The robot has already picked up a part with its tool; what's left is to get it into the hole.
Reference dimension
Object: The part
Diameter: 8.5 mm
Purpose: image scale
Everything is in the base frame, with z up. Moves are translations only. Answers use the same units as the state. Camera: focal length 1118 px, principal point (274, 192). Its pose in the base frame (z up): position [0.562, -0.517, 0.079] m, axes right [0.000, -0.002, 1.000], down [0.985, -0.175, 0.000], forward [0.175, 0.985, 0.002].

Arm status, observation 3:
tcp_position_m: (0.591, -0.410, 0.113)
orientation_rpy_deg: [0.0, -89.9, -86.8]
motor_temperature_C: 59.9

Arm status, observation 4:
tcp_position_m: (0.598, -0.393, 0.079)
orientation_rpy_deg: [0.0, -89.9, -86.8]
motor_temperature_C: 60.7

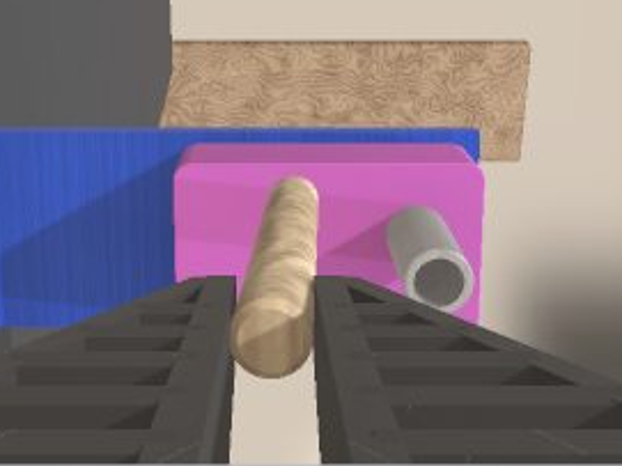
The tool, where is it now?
(0.598, -0.393, 0.079)
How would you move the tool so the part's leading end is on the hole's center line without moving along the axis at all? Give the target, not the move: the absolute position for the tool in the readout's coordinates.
(0.614, -0.392, 0.105)
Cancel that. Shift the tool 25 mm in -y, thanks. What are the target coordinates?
(0.598, -0.418, 0.079)
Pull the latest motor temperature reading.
60.7 C
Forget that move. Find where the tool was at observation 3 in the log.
(0.591, -0.410, 0.113)
